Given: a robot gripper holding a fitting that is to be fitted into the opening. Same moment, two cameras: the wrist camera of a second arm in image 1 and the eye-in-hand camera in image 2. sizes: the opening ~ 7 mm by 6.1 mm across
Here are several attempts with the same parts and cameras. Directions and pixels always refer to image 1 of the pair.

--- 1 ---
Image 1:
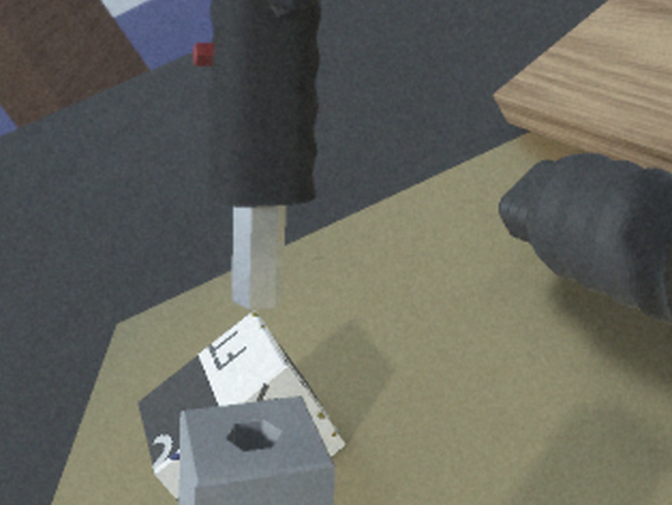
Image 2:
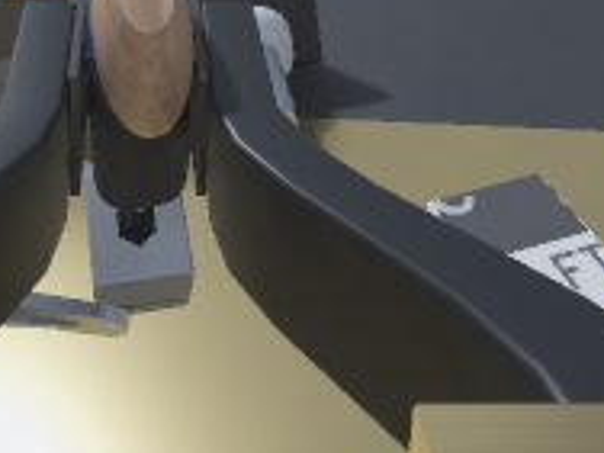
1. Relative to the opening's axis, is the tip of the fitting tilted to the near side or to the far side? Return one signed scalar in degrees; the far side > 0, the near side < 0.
0.0
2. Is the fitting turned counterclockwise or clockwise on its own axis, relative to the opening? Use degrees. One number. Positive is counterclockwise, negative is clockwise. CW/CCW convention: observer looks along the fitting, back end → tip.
0.0
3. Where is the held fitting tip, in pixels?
(257, 299)
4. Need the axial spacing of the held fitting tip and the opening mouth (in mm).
17.7 mm

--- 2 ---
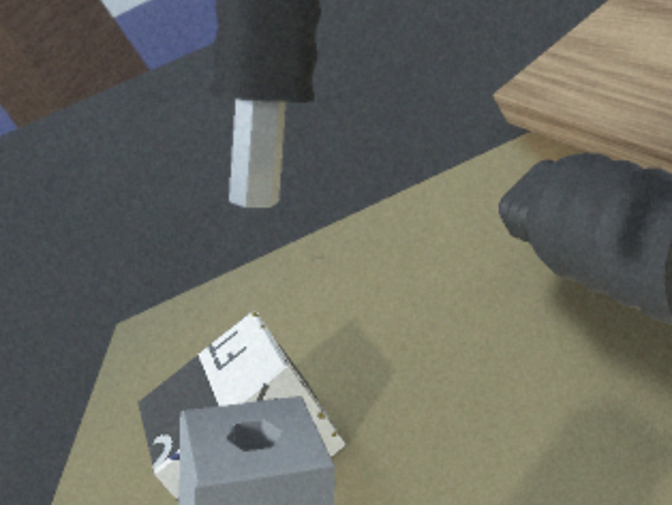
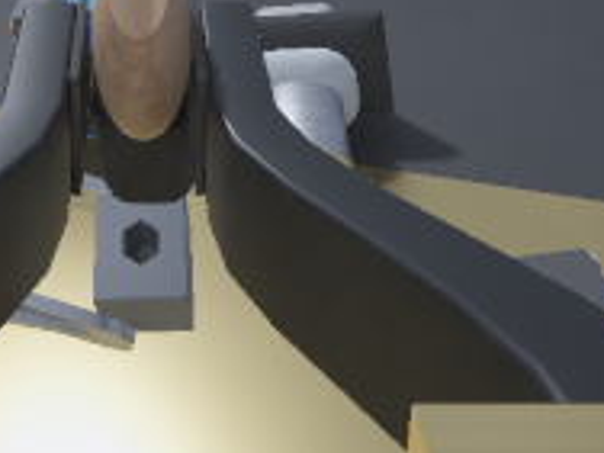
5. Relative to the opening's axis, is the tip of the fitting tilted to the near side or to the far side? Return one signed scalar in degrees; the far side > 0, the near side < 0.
-3.8
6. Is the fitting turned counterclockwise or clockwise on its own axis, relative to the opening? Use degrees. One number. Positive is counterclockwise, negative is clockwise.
-0.3
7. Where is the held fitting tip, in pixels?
(254, 202)
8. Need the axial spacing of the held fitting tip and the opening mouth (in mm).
28.8 mm

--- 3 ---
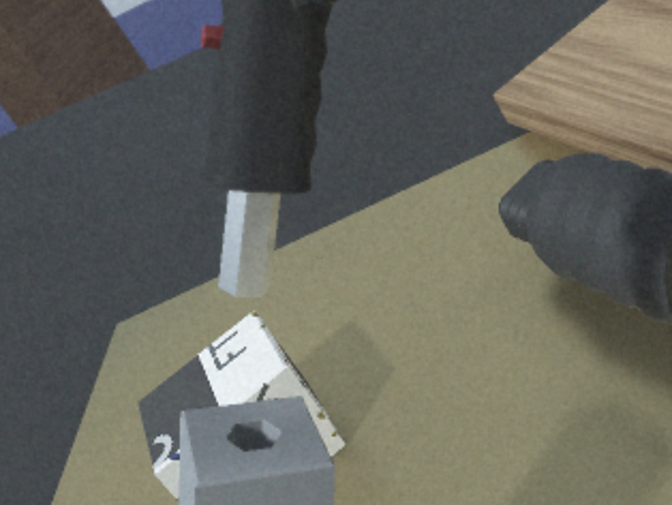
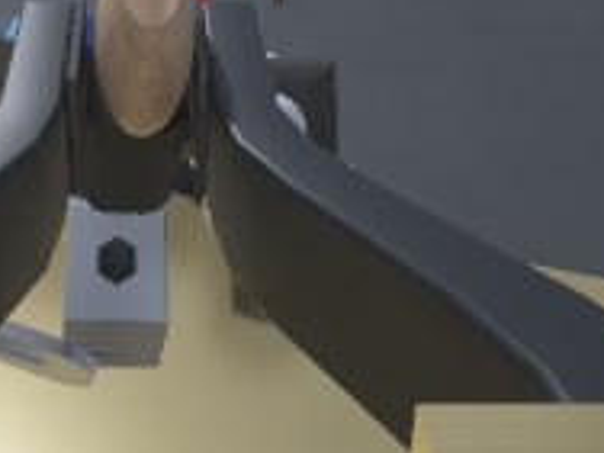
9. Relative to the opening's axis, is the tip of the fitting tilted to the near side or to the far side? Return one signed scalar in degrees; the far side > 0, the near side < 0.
-1.4
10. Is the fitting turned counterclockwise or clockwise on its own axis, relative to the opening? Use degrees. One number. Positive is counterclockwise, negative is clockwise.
0.0
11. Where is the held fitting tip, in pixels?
(244, 288)
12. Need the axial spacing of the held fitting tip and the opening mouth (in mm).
19.3 mm
